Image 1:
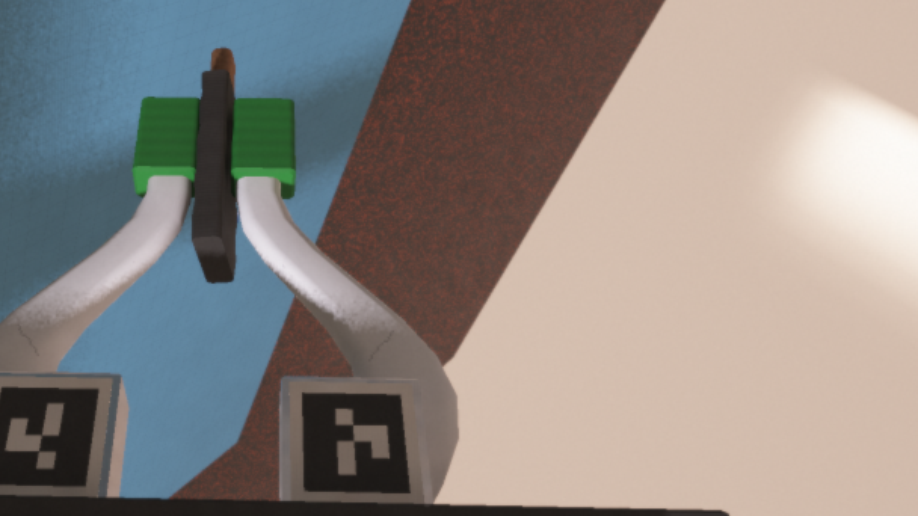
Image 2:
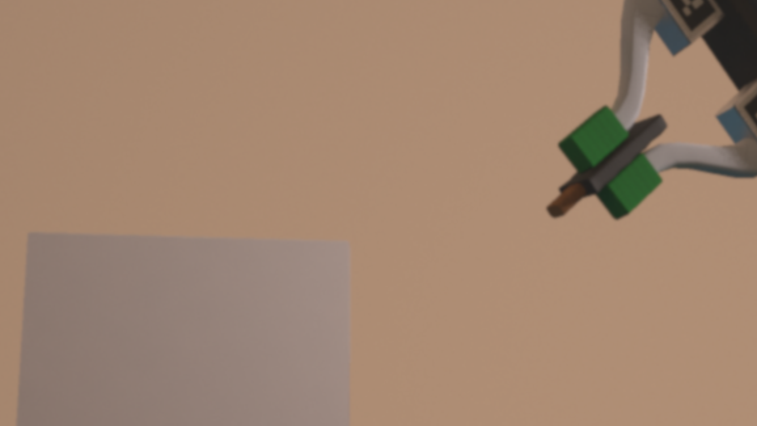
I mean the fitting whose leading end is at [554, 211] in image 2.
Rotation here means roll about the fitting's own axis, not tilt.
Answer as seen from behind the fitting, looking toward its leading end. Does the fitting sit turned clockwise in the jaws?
No
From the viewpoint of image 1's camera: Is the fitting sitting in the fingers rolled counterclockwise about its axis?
Yes
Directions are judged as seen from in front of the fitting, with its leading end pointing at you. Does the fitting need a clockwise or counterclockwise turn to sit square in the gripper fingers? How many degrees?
8 deg counterclockwise
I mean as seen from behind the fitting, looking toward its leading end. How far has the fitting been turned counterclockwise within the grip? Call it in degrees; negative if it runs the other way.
8
